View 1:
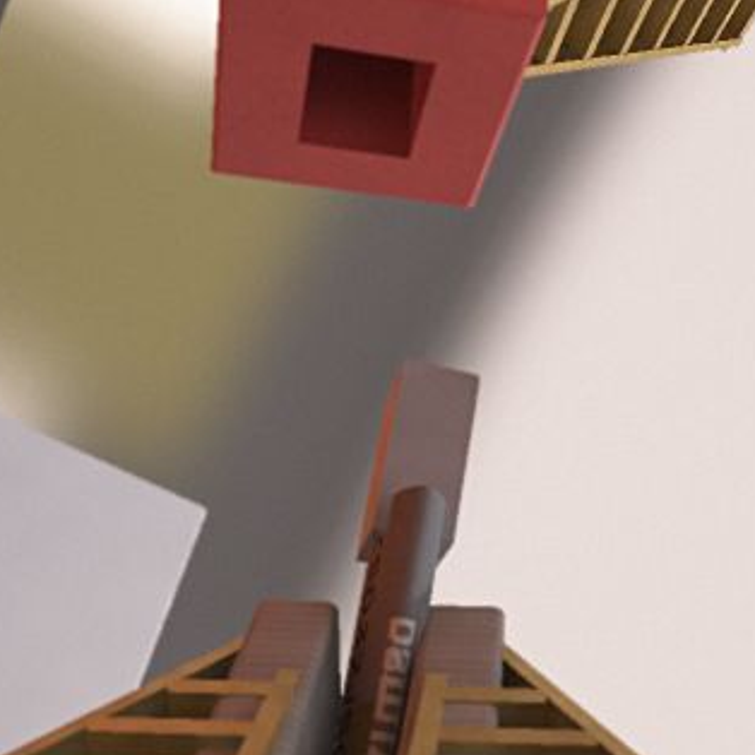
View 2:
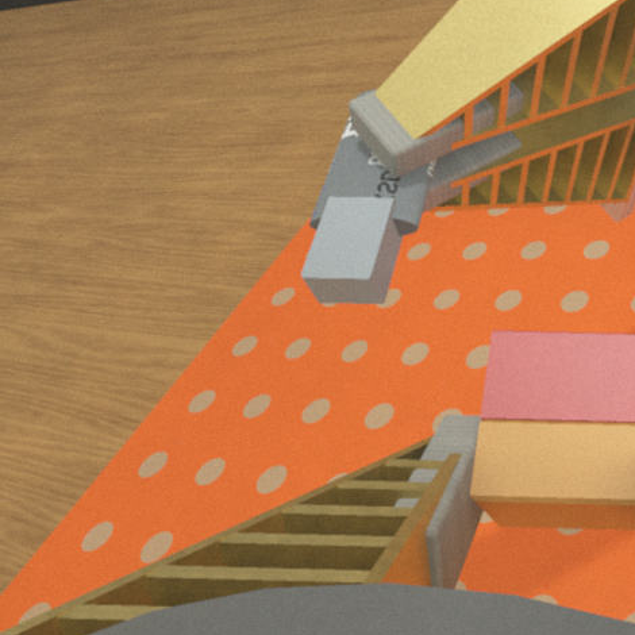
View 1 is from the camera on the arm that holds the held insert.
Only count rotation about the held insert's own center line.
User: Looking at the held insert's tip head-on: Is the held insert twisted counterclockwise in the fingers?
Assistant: yes

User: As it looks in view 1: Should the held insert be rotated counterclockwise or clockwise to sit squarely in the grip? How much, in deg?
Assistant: 14° counterclockwise

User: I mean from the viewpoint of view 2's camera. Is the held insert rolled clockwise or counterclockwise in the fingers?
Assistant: counterclockwise

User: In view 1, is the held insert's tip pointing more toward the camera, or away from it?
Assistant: away

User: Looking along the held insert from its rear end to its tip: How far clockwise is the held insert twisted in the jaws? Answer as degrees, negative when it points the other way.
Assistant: 14
